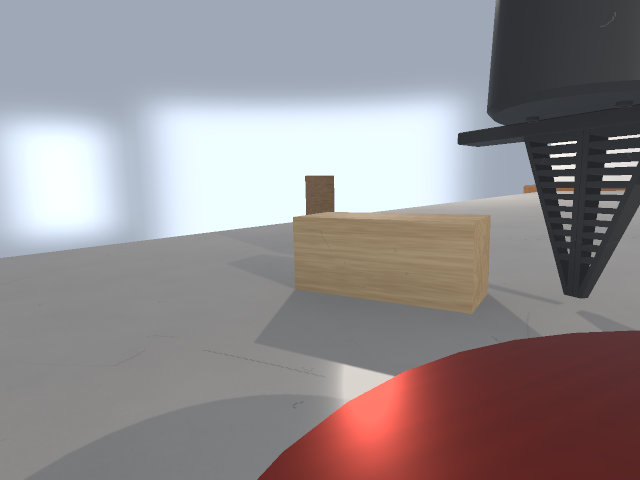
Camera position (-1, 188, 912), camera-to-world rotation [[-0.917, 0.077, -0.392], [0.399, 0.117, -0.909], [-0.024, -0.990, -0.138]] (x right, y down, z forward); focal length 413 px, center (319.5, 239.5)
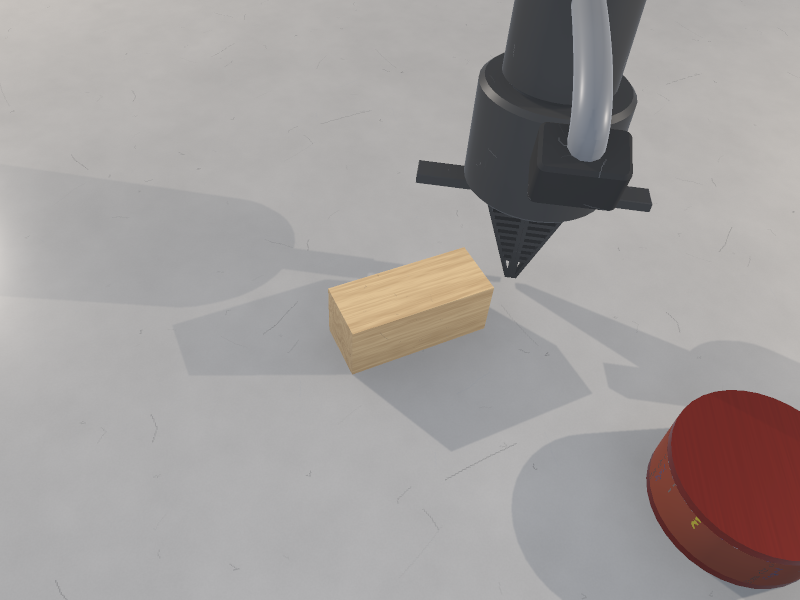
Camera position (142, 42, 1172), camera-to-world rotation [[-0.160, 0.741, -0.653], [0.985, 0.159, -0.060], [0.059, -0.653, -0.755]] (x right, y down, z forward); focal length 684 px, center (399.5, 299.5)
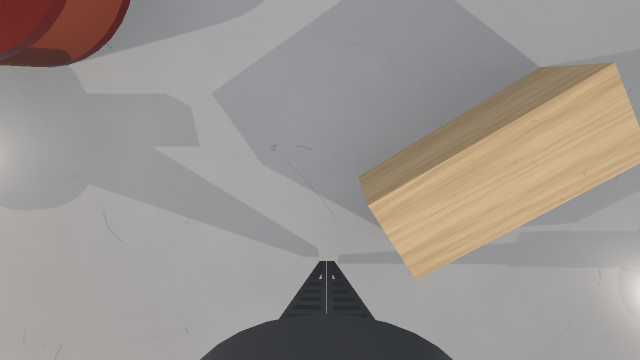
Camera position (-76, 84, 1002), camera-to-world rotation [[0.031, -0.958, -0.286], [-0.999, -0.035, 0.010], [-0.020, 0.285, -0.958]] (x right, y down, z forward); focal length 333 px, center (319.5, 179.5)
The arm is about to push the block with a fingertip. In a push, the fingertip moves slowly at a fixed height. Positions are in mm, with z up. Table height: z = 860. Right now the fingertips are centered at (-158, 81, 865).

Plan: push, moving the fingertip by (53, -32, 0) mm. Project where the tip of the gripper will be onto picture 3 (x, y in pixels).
(408, 155)

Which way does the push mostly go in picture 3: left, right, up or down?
up

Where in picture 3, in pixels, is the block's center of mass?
(481, 168)

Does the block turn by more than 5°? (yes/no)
yes
